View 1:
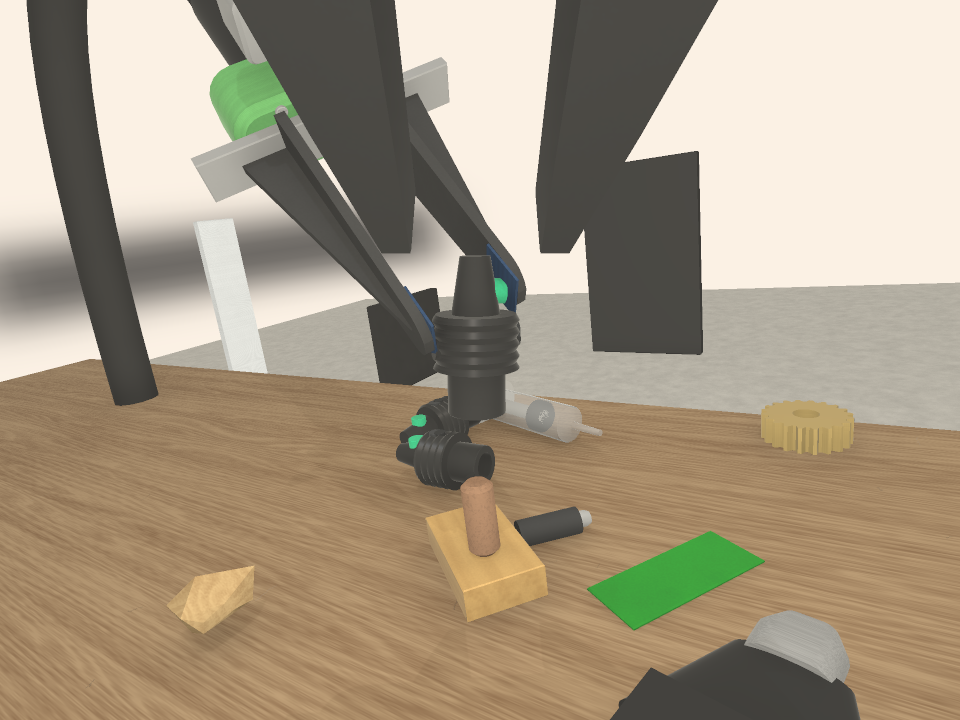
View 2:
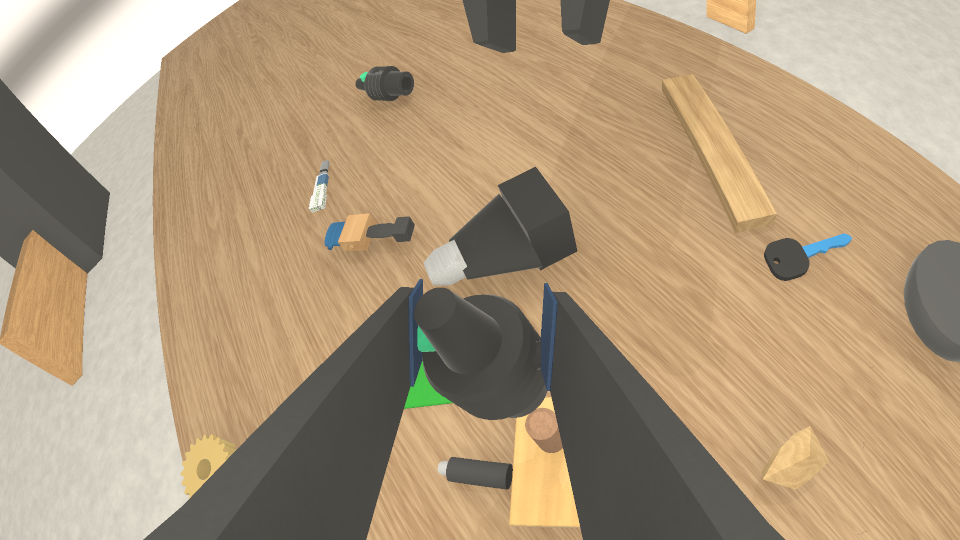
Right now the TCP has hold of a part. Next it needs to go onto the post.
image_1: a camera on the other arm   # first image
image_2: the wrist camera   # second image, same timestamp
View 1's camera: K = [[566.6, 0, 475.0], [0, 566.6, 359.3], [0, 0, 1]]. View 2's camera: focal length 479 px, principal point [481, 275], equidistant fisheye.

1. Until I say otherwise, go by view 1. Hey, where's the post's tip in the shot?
[475, 481]

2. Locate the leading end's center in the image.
[476, 411]

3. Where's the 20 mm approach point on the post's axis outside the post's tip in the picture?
[469, 433]

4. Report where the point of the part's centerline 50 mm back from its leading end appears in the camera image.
[475, 273]

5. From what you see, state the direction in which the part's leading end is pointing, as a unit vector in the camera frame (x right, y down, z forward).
[0.01, 0.98, 0.21]

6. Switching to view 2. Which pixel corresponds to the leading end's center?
[517, 386]

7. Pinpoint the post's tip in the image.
[540, 422]

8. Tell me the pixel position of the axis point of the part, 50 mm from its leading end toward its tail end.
[446, 319]

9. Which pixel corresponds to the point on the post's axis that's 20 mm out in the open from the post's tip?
[530, 407]

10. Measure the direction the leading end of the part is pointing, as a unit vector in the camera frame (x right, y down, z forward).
[0.39, 0.51, 0.77]

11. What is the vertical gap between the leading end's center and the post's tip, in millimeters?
29.5 mm

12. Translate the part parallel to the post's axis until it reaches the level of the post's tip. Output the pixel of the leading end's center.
[533, 411]

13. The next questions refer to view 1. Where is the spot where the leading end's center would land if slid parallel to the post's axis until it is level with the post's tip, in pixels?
[486, 484]

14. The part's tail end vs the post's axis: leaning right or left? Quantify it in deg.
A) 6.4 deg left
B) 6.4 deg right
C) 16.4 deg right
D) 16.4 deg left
B

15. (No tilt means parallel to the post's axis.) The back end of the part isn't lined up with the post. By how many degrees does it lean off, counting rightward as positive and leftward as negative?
+6.4°

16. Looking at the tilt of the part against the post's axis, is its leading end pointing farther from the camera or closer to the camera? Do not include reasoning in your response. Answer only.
Closer

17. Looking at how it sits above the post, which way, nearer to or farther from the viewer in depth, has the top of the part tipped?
Away from the viewer

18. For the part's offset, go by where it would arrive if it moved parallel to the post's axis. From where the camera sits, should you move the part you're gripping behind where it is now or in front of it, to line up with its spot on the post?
Behind

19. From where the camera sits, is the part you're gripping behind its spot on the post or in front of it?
In front

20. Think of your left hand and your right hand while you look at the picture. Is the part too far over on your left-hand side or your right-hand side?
It's too far over on the right-hand side.

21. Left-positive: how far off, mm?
-3.8 mm

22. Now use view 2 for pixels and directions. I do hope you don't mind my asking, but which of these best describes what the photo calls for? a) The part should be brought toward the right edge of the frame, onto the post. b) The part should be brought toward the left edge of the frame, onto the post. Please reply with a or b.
a

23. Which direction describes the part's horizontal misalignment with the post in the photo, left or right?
Left
